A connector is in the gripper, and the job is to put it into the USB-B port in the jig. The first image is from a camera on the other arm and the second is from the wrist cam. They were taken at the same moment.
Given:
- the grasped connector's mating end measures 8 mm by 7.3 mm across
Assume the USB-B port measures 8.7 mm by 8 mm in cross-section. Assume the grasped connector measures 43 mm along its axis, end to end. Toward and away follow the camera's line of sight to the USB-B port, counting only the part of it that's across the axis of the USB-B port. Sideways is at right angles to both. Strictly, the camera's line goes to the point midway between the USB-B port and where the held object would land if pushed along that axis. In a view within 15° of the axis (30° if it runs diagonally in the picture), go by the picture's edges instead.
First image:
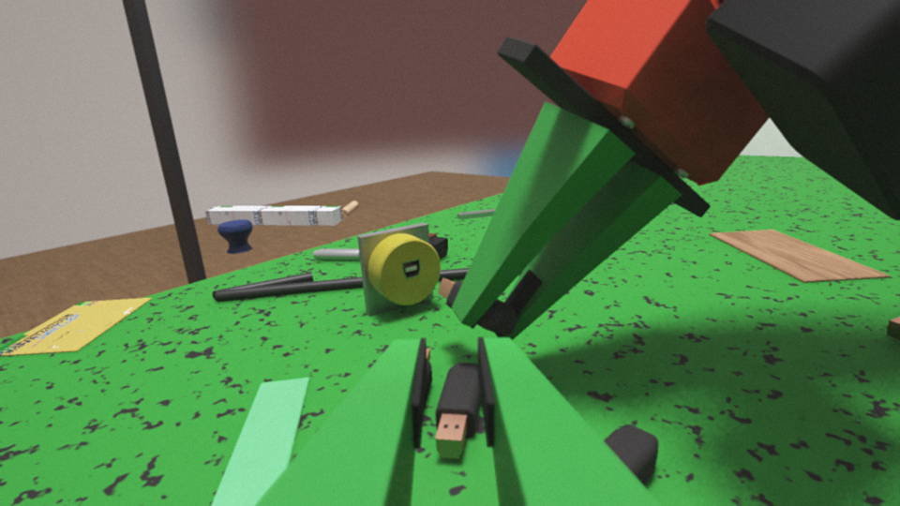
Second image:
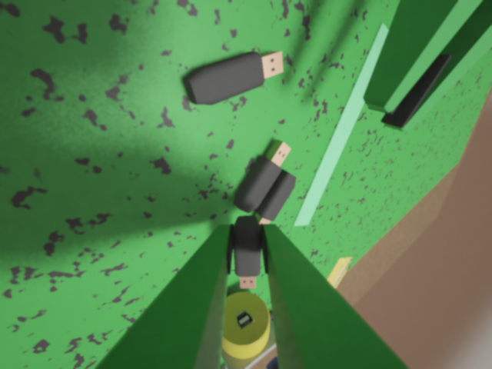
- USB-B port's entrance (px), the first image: [411, 269]
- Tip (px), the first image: [446, 288]
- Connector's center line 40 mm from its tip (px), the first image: [501, 319]
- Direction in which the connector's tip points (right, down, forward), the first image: [-0.52, -0.23, 0.82]
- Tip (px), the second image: [247, 282]
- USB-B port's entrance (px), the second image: [244, 319]
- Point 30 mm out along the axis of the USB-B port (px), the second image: [242, 289]
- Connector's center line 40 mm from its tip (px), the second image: [246, 226]
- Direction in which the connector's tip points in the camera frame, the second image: [0.02, 0.86, 0.51]
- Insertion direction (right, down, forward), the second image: [0.02, 0.86, 0.51]
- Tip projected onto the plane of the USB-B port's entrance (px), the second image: [248, 319]
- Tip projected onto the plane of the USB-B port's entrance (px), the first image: [407, 266]
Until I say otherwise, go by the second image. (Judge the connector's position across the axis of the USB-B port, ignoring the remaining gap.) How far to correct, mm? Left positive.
2.8 mm
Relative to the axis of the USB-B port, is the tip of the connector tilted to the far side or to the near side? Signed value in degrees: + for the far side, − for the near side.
0
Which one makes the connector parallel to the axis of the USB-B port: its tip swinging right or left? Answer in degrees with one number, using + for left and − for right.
0
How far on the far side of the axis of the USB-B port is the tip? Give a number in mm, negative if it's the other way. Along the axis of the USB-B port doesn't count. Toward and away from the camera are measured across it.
-0.6
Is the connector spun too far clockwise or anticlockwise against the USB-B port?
clockwise
